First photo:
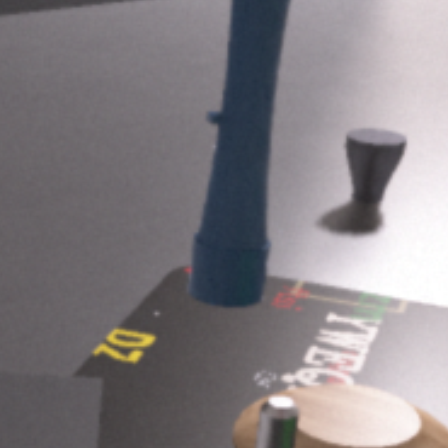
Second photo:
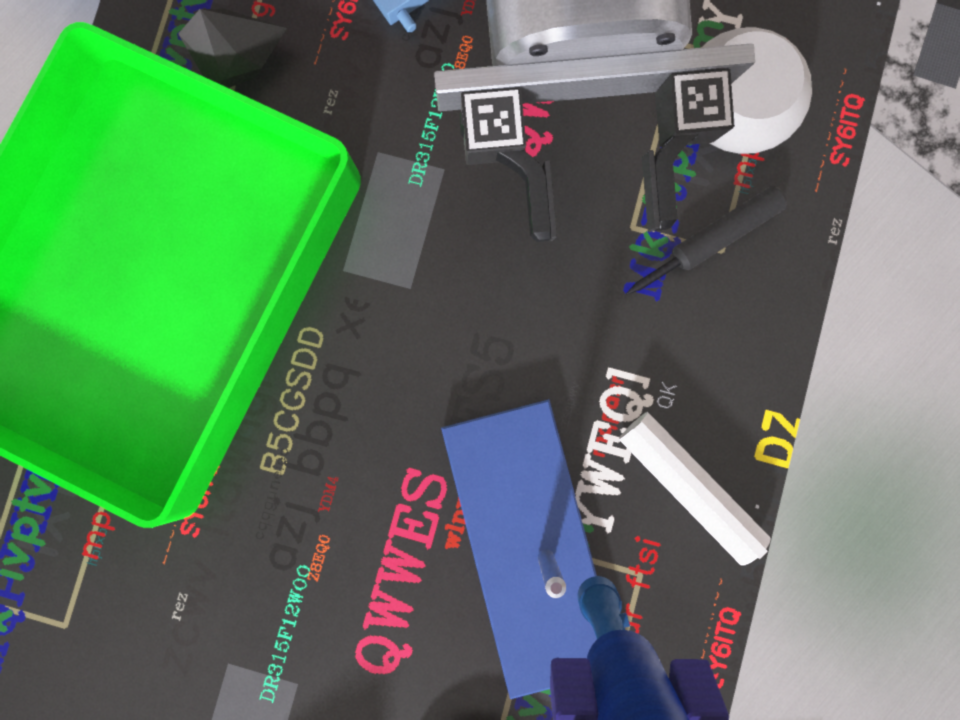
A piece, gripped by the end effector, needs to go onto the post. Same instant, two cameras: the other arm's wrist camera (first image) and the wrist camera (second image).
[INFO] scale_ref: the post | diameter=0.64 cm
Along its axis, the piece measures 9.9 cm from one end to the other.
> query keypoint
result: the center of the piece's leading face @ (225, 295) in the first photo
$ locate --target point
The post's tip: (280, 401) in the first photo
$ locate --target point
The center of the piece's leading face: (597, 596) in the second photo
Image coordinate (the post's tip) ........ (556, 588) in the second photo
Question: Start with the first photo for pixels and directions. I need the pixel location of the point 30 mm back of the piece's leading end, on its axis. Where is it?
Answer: (250, 86)
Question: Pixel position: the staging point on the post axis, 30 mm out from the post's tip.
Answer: (304, 218)
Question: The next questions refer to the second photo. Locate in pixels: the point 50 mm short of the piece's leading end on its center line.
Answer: (619, 659)
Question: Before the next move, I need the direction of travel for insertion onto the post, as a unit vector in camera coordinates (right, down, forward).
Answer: [0.03, 0.09, 1.00]
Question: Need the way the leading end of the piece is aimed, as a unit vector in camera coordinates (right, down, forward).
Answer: [0.05, 0.03, 1.00]
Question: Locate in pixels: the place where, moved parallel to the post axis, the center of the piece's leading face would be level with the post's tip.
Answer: (590, 583)
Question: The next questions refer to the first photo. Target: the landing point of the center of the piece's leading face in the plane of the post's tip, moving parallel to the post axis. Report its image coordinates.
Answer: (215, 401)
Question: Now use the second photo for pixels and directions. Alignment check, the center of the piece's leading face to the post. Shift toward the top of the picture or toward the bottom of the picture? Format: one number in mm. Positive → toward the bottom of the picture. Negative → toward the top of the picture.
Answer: +1.6
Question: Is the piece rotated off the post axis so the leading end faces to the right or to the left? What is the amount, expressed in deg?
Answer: Right, 2 degrees
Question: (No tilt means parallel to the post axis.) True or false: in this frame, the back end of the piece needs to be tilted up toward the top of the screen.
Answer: True
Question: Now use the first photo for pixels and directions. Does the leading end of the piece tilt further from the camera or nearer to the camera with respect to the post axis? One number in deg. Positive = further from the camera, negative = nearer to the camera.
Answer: -3
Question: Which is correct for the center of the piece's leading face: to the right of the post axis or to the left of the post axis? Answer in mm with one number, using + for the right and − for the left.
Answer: -10.4
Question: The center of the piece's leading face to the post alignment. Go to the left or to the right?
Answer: Right
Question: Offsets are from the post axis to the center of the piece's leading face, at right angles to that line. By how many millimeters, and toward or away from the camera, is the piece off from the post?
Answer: 2.2 mm toward the camera.
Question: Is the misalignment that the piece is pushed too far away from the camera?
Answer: No
